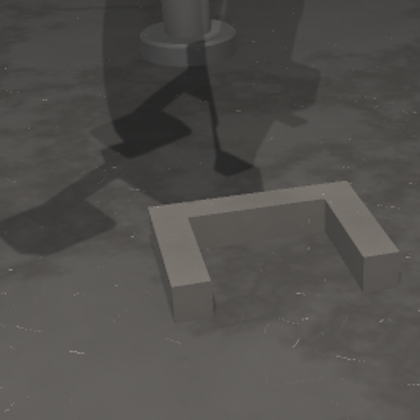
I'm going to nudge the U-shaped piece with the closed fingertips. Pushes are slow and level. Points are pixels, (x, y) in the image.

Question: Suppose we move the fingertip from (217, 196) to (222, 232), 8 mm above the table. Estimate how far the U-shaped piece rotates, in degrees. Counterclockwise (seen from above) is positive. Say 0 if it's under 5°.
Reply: 15
